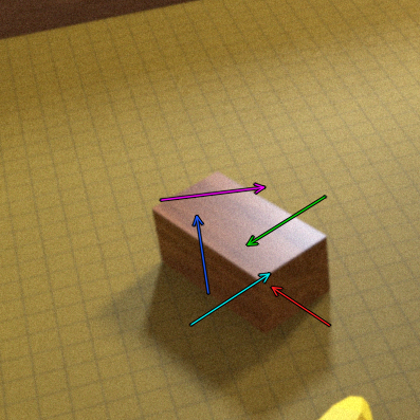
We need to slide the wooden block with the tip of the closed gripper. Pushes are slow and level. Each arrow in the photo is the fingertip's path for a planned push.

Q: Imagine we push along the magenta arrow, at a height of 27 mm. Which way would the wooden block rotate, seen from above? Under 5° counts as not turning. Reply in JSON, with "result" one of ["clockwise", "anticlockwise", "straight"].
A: {"result": "clockwise"}
